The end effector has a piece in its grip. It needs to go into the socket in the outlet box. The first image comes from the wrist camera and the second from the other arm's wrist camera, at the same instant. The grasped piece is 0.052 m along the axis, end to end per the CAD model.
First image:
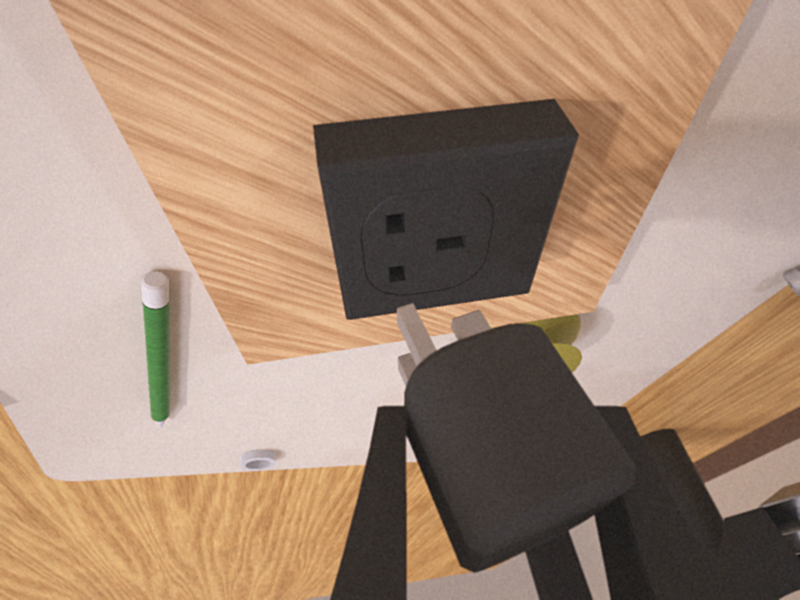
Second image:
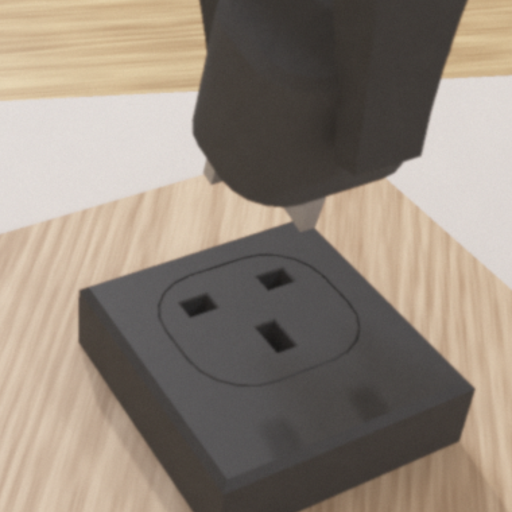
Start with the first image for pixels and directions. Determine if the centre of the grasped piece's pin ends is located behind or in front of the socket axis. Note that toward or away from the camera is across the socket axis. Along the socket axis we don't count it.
In front
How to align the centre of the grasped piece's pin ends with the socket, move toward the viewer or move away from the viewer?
Away
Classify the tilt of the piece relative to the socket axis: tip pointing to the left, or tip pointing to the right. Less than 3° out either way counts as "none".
Left
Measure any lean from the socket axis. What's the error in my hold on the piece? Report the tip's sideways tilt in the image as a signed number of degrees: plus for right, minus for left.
-11°
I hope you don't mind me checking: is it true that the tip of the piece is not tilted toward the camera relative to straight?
No
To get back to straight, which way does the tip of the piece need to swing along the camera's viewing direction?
Away from the camera
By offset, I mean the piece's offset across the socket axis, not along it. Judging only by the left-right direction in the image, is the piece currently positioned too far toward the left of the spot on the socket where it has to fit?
Yes
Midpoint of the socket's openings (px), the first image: (427, 247)
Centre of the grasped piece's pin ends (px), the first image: (438, 326)
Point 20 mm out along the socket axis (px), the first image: (441, 297)
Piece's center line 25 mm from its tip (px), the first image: (483, 410)
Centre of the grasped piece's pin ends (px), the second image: (281, 194)
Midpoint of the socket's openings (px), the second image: (258, 316)
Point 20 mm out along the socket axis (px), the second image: (267, 252)
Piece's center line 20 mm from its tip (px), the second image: (300, 131)
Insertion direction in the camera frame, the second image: [-0.04, 0.79, 0.61]
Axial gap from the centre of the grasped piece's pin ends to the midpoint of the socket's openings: 32.3 mm
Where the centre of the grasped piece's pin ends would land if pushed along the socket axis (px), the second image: (266, 300)
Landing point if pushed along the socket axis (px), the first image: (415, 237)
